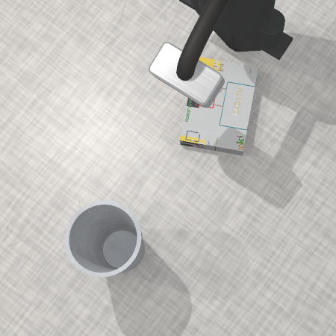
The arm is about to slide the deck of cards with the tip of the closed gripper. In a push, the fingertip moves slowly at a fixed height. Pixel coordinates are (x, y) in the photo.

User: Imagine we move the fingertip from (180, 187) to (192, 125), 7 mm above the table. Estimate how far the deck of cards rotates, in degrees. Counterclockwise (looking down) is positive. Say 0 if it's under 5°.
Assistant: -16
